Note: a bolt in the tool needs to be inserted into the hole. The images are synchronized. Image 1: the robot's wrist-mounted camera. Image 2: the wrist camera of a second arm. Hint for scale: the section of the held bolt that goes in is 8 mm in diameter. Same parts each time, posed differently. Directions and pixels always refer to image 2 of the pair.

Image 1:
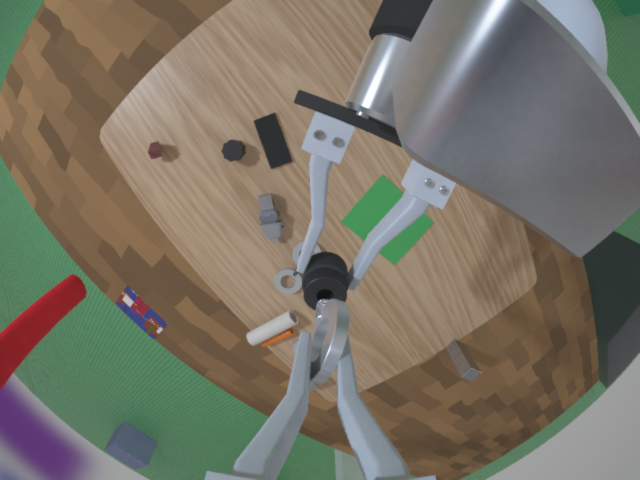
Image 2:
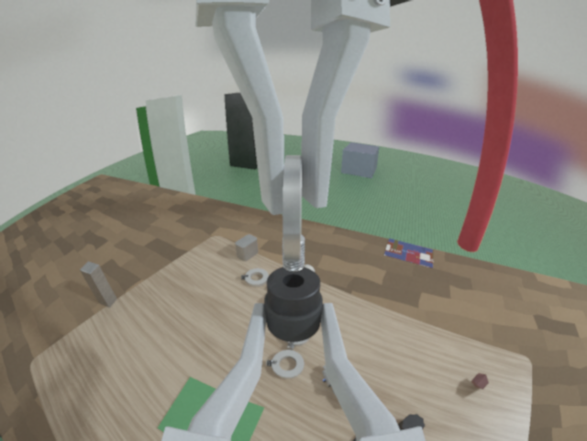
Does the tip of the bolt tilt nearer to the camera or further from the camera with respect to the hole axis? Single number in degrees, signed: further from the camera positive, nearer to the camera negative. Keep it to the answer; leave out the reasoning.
0
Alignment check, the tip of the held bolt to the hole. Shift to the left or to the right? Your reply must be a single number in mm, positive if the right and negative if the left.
0.0
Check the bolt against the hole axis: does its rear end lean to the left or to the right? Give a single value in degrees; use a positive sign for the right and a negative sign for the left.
0
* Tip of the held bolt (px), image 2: (293, 265)
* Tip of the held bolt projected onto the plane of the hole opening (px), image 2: (293, 280)
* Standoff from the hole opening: 7.2 mm

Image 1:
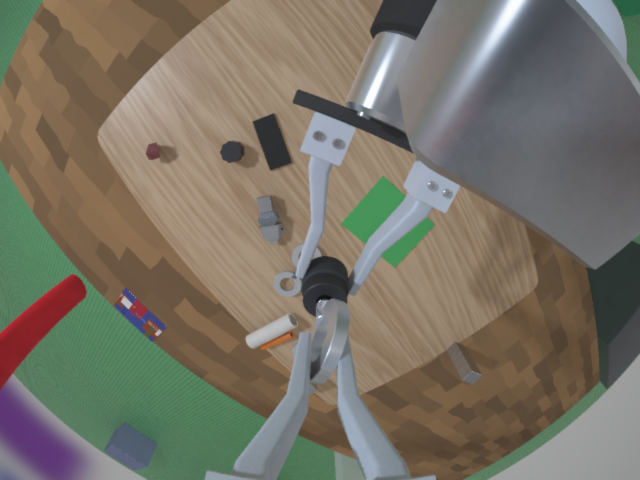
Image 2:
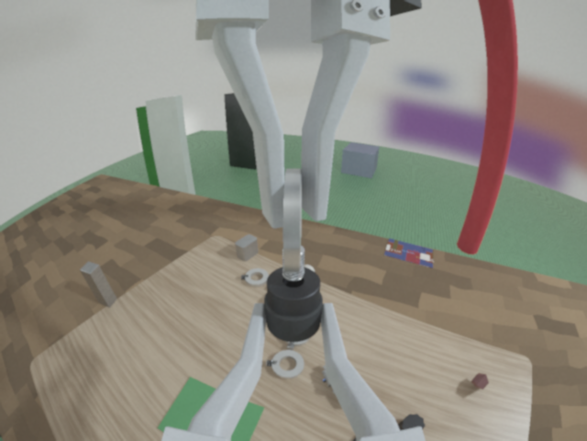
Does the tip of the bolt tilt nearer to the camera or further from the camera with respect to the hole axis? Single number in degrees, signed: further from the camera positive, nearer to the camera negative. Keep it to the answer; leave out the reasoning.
0
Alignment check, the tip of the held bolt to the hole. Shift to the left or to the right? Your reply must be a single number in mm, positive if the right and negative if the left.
0.0
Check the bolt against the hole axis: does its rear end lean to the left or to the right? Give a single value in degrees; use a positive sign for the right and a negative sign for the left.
0
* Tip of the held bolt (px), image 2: (293, 274)
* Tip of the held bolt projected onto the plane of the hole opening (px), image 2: (293, 280)
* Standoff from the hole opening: 2.8 mm

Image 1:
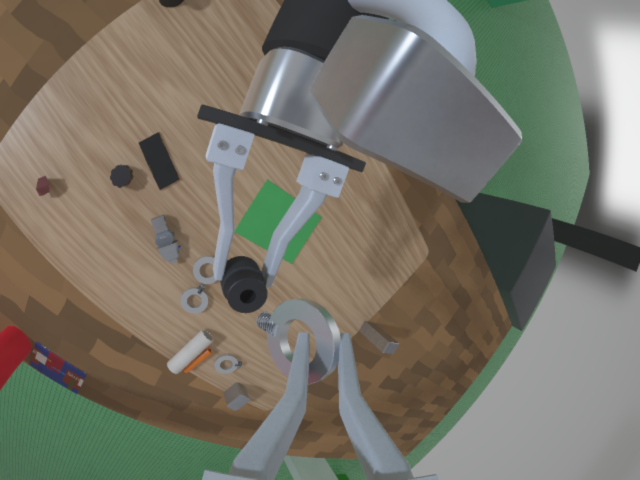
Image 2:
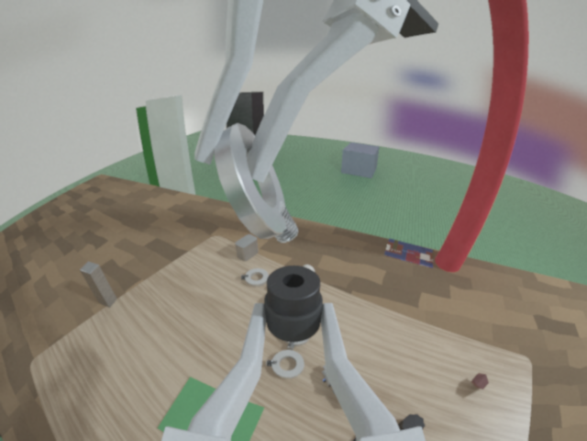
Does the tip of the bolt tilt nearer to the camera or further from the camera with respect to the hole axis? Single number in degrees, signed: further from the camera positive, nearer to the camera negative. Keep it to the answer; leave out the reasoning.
+12
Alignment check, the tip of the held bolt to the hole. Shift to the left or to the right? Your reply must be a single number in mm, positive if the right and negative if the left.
+1.9
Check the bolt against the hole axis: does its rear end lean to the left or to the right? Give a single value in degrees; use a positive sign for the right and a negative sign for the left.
-24
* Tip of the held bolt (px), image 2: (287, 234)
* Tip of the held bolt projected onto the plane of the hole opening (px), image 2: (288, 283)
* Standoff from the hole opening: 21.0 mm
